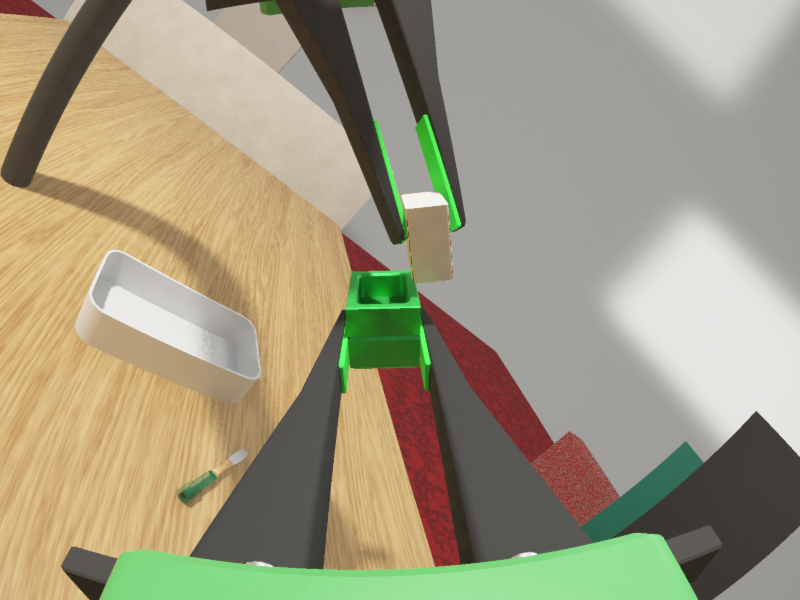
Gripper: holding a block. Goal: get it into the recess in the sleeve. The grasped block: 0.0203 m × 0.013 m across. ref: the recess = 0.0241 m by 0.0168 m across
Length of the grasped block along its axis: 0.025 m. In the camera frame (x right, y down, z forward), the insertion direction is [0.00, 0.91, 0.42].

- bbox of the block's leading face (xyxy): [408, 257, 453, 284]
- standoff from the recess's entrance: 5.1 mm
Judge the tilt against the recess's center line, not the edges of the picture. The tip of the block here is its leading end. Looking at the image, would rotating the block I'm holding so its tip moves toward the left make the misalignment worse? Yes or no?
No
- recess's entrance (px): (382, 287)
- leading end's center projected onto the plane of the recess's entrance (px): (429, 283)
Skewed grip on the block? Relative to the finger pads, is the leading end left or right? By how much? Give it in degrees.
0 degrees
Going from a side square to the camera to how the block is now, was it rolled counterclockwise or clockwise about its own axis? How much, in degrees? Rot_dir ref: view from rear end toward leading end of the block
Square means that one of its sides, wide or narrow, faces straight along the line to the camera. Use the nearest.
counterclockwise, 5 degrees
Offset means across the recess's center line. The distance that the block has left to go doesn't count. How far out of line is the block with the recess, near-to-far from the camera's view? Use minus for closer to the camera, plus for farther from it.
+3.1 mm
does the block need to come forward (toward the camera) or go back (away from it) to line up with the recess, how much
forward, 3.1 mm
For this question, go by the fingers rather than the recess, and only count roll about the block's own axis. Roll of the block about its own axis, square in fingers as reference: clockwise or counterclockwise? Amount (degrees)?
clockwise, 18 degrees
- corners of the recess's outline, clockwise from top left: (359, 274), (405, 273), (409, 302), (356, 303)
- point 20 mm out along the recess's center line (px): (381, 230)
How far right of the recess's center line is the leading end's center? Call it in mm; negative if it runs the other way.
16.0
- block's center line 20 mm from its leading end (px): (424, 213)
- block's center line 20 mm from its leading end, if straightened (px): (430, 213)
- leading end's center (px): (429, 270)
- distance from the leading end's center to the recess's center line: 16.3 mm
